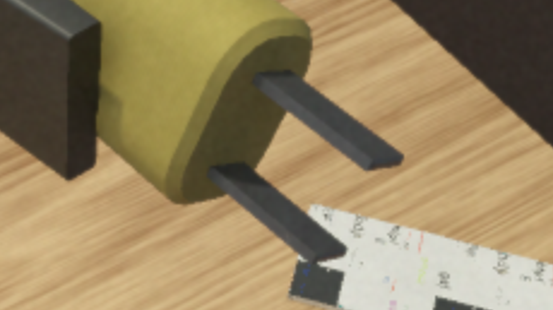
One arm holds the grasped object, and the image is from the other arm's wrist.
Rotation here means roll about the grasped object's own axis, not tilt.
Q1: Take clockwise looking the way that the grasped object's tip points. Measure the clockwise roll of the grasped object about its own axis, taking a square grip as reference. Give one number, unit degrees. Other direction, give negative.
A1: -25

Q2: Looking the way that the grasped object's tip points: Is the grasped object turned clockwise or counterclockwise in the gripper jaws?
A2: Counterclockwise

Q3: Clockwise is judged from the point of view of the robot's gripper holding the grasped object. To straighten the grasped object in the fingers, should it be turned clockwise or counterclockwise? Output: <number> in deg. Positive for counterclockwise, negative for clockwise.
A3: -25
